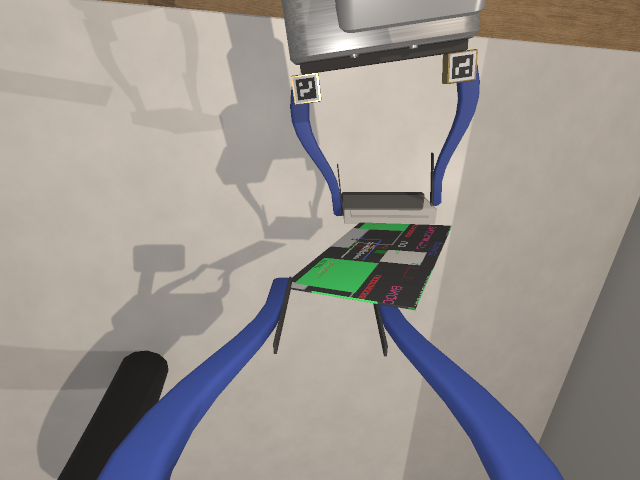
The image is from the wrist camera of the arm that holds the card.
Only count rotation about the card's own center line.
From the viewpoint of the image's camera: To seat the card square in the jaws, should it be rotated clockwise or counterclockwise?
clockwise
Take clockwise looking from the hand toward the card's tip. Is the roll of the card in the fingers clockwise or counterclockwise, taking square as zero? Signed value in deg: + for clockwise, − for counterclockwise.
-8
